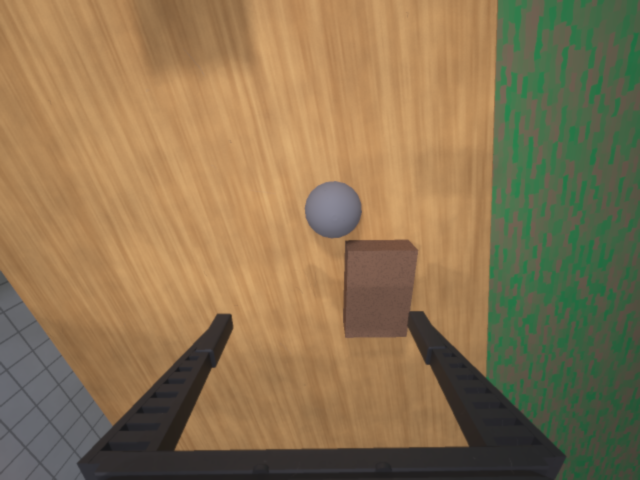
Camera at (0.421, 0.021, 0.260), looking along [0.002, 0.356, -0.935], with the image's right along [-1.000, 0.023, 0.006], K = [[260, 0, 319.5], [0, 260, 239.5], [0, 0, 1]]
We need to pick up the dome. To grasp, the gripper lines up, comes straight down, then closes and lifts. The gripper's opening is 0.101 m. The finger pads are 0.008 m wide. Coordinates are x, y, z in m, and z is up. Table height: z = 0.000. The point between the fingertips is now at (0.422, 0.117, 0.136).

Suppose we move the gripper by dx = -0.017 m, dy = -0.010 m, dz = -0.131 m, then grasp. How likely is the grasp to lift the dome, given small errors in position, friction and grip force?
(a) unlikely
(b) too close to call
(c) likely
b
